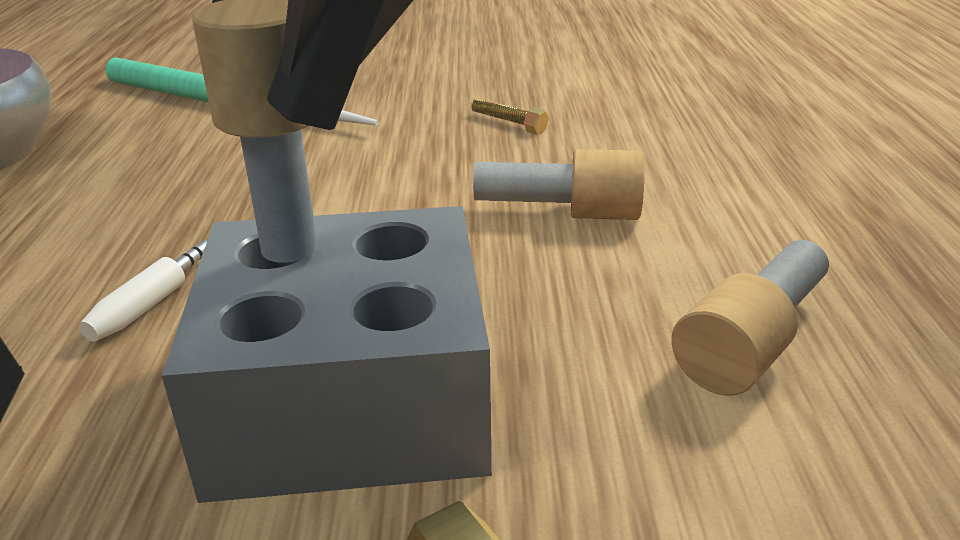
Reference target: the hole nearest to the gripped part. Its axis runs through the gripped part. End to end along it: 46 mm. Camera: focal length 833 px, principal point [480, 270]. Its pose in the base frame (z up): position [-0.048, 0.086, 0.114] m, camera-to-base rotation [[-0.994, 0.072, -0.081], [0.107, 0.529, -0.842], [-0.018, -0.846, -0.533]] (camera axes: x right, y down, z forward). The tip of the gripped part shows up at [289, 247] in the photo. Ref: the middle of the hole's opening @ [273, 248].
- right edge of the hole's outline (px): [309, 242]
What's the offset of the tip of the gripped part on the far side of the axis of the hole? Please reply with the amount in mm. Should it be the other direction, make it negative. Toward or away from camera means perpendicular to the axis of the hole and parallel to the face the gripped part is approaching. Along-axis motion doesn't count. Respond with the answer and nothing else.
-3.7
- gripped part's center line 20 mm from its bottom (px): [274, 154]
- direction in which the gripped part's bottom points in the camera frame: [0.02, 0.85, 0.53]
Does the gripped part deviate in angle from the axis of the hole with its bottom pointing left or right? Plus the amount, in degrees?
0 degrees
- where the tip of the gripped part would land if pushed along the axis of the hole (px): [290, 255]
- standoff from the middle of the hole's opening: 1.6 mm
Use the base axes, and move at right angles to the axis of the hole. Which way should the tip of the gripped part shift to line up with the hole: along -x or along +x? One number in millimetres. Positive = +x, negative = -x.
3.6
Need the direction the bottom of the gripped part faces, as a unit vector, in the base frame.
[0.00, 0.00, -1.00]
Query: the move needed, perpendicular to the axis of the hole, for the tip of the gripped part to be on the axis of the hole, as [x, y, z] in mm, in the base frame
[3.6, -3.1, 0.0]
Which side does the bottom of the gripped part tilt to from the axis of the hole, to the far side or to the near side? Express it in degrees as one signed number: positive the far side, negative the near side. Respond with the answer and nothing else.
0
